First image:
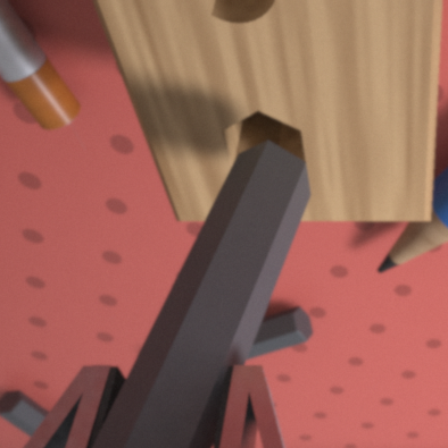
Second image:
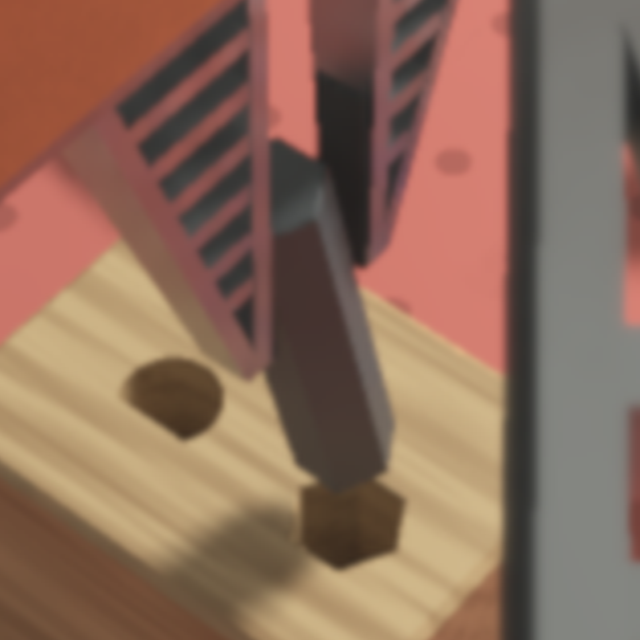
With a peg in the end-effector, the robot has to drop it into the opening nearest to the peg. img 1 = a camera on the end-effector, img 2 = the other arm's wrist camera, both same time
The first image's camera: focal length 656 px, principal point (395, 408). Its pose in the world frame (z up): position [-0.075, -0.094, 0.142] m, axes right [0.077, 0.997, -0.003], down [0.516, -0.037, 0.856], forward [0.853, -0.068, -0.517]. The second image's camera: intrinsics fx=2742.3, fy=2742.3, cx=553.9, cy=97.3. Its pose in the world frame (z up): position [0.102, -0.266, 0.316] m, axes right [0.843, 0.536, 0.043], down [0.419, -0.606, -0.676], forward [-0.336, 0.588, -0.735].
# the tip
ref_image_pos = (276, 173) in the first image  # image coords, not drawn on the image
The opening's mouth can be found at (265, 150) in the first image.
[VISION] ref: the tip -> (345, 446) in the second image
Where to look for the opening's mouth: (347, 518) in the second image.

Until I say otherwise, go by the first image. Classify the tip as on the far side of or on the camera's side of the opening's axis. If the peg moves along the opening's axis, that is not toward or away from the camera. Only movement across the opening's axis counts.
camera's side
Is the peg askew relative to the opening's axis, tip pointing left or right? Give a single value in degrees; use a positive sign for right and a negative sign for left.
11
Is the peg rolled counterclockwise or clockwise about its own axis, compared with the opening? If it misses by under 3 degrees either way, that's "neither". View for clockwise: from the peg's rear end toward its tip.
neither
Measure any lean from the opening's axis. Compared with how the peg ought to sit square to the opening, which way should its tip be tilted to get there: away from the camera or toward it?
Away from the camera
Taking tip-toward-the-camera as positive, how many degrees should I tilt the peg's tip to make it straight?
-4 degrees
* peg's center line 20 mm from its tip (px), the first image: (234, 266)
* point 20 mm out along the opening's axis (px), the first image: (251, 235)
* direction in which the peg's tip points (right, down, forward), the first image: [0.20, -0.84, 0.50]
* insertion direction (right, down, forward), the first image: [0.00, -0.86, 0.52]
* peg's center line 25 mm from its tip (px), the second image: (314, 342)
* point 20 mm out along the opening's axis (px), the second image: (345, 417)
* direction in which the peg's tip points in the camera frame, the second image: [0.07, 0.55, 0.83]
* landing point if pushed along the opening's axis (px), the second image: (346, 490)
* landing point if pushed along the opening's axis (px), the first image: (281, 136)
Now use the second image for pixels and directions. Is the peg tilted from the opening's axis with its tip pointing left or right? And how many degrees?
7 degrees right
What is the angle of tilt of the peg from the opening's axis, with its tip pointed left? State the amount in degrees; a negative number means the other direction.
-7
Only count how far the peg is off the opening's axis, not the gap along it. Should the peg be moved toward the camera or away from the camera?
toward the camera
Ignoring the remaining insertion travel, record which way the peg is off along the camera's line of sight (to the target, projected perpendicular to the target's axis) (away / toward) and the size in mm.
Away, 4.0 mm
